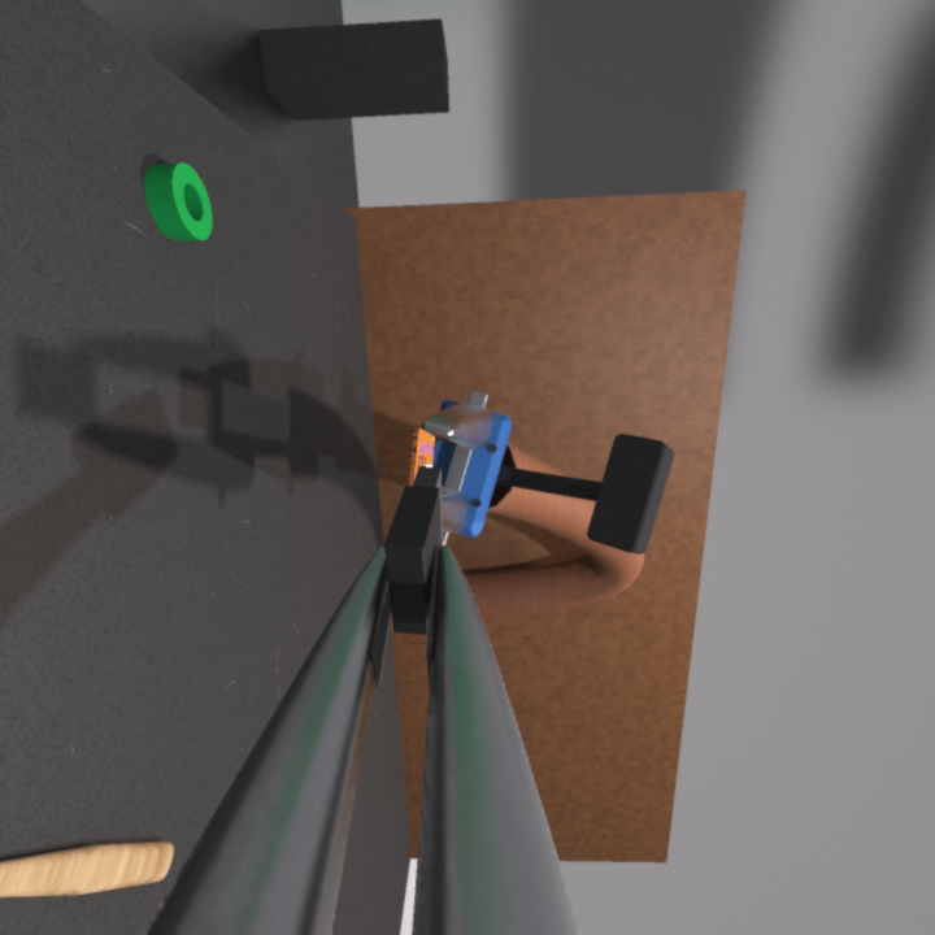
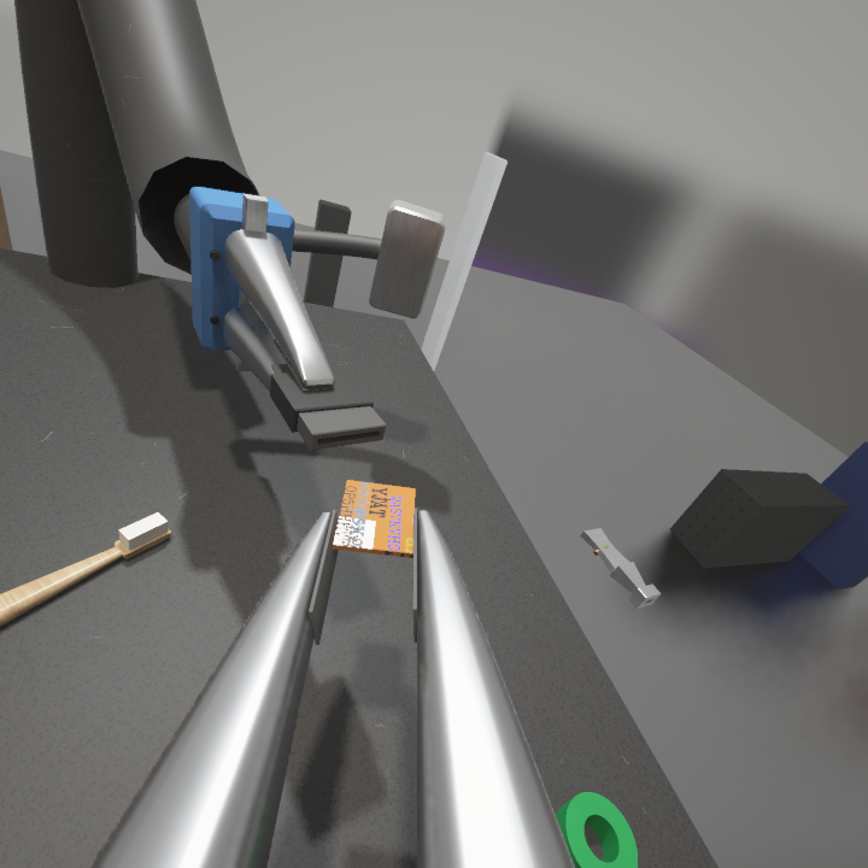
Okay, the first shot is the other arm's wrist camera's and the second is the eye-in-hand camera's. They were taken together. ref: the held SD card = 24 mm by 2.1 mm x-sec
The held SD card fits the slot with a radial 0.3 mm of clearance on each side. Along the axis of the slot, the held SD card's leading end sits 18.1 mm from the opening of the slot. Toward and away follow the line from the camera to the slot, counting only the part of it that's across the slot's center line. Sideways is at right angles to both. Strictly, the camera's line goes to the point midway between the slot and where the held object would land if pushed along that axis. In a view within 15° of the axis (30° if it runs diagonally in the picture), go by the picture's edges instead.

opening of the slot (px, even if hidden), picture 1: (431, 503)
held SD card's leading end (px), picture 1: (413, 461)
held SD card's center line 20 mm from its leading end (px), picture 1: (424, 463)
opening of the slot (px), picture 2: (350, 437)
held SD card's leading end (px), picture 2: (381, 486)
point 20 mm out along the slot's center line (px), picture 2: (374, 471)
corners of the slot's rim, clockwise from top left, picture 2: (317, 439), (380, 430), (379, 436), (317, 445)
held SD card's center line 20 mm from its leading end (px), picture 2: (376, 524)
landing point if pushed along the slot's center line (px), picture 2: (359, 456)
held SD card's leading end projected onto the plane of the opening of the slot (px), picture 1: (403, 489)

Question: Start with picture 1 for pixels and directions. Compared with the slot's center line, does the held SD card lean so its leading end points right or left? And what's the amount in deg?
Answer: 11° left

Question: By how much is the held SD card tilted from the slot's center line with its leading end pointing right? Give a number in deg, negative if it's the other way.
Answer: -11

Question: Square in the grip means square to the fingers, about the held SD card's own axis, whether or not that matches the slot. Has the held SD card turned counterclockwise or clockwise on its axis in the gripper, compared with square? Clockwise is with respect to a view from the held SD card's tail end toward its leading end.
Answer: clockwise

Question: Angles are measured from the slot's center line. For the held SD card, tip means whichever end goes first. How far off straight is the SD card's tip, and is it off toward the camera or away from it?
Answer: 30°, toward the camera

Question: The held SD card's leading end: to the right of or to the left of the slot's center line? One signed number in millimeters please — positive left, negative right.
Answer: 10.5

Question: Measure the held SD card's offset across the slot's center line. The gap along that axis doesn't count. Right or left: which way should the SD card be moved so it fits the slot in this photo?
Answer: right

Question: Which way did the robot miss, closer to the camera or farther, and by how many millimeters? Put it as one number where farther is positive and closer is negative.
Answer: -2.2 mm
